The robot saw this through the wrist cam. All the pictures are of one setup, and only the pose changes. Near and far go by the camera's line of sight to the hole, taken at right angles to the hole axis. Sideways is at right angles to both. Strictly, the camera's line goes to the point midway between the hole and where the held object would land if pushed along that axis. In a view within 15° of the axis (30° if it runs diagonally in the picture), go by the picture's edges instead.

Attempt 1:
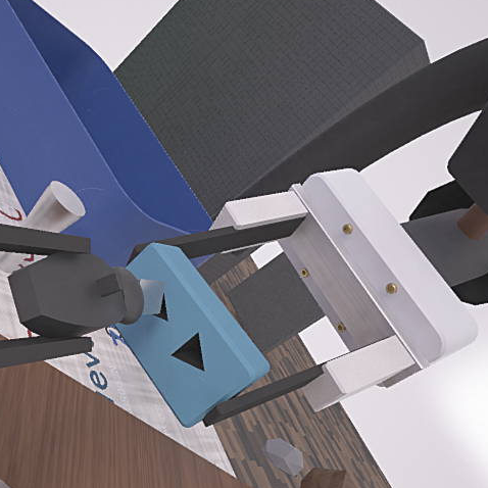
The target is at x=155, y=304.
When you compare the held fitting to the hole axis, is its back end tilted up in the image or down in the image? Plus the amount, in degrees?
0°

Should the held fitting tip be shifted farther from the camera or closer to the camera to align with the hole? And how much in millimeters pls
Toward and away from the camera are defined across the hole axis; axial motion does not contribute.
farther, 4 mm

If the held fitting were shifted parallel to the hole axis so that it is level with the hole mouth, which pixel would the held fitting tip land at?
x=164, y=295

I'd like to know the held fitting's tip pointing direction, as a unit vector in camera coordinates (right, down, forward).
[0.40, -0.01, 0.92]

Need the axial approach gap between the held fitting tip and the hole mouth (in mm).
8 mm

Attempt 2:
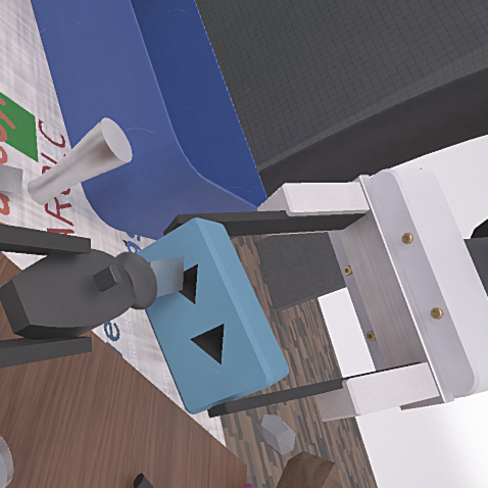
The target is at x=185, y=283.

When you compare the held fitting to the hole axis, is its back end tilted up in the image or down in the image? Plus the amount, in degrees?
down, 7°

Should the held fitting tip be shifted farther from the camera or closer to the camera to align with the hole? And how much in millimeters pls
closer, 2 mm

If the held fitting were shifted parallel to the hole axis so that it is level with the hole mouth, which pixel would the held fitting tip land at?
x=181, y=272

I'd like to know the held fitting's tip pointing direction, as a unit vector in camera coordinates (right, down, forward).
[0.54, -0.15, 0.83]

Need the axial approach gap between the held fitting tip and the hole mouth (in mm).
5 mm

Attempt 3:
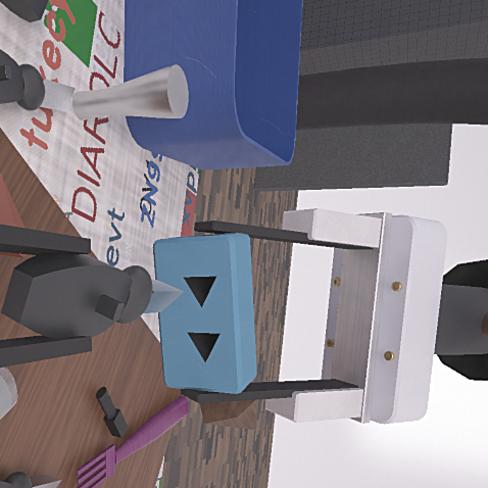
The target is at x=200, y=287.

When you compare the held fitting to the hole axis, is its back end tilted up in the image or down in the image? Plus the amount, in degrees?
up, 8°

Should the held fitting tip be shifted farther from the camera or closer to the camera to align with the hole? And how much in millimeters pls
closer, 1 mm

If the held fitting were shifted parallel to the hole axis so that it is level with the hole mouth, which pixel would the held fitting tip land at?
x=196, y=284

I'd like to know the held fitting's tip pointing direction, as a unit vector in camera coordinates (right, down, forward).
[0.49, -0.01, 0.87]

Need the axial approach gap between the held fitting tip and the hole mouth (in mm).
27 mm

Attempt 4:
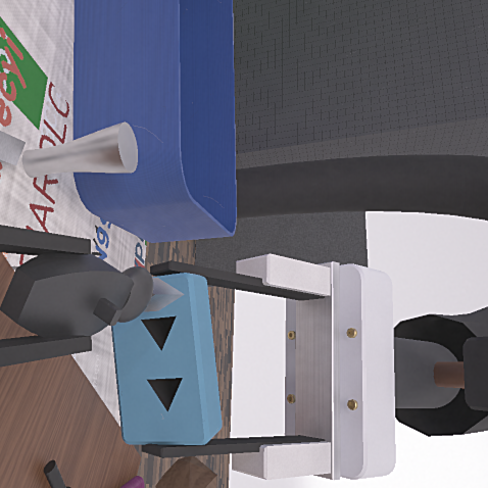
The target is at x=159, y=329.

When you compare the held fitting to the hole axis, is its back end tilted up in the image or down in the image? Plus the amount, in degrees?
0°

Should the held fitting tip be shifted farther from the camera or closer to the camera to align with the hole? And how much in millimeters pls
farther, 8 mm

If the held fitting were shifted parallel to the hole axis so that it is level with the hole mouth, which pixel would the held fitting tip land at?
x=175, y=294

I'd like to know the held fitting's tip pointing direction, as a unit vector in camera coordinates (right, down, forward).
[0.49, -0.01, 0.87]

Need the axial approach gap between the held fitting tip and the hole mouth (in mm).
9 mm

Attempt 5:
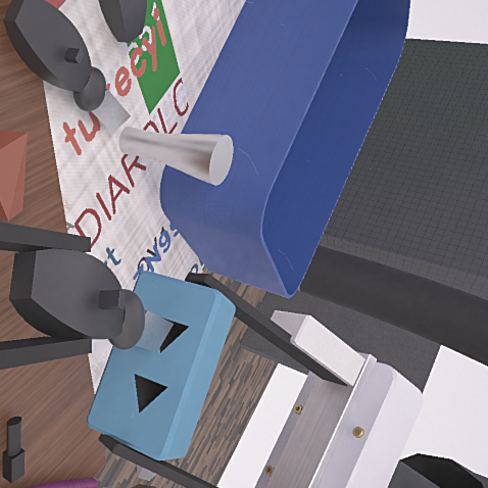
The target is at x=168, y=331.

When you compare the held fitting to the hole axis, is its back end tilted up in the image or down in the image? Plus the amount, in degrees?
0°

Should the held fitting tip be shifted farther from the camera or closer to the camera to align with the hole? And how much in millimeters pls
0 mm

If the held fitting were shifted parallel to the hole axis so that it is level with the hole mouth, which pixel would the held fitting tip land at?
x=164, y=336

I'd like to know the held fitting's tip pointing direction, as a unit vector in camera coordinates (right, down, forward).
[0.43, 0.23, 0.87]

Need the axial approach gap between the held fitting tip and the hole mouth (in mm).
6 mm

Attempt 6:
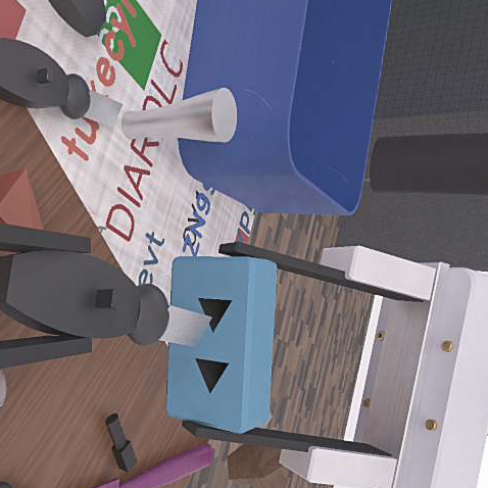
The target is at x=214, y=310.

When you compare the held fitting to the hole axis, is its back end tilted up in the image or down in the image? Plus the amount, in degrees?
up, 11°

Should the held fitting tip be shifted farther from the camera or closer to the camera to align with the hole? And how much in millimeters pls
farther, 3 mm

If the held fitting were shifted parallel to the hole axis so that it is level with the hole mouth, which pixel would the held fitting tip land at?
x=222, y=324

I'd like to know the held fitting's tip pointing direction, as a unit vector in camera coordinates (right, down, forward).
[0.67, 0.19, 0.72]

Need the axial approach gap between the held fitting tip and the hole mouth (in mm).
18 mm

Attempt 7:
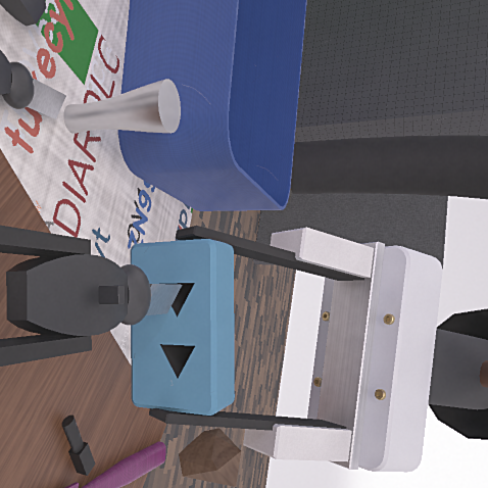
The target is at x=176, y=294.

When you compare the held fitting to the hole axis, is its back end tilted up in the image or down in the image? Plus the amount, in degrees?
0°

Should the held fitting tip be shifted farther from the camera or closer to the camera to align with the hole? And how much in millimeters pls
0 mm

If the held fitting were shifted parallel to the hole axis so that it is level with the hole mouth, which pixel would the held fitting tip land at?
x=176, y=294

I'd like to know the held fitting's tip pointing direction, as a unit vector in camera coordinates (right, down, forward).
[0.49, -0.01, 0.87]

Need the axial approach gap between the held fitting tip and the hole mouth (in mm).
8 mm

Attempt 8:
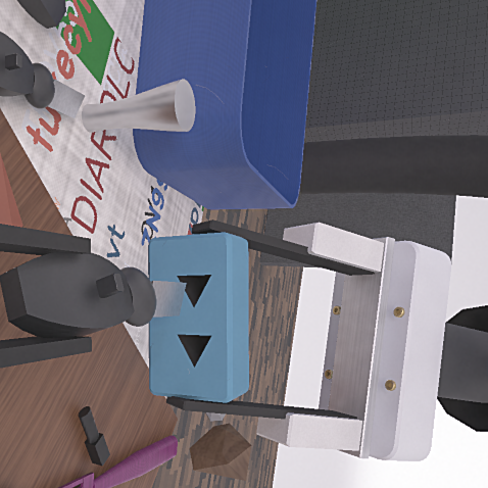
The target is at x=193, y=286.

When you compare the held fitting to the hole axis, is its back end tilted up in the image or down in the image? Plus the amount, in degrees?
up, 1°

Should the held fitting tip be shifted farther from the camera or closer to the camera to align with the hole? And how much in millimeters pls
0 mm

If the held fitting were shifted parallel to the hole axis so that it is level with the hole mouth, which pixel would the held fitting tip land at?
x=194, y=296

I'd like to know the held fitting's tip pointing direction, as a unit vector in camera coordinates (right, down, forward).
[0.53, 0.00, 0.85]

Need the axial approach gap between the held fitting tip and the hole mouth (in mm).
18 mm
